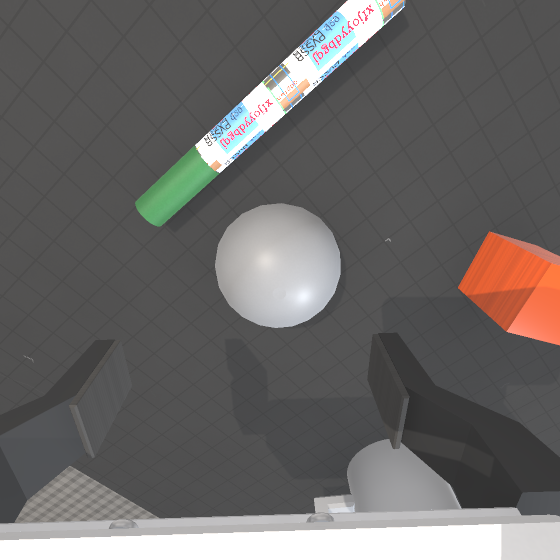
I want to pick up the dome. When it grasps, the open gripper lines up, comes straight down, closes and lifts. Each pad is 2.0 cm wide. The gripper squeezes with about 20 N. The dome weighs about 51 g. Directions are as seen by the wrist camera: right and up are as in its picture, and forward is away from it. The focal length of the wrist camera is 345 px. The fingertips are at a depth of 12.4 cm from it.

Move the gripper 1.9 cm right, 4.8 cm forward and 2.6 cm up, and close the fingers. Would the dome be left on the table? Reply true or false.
true
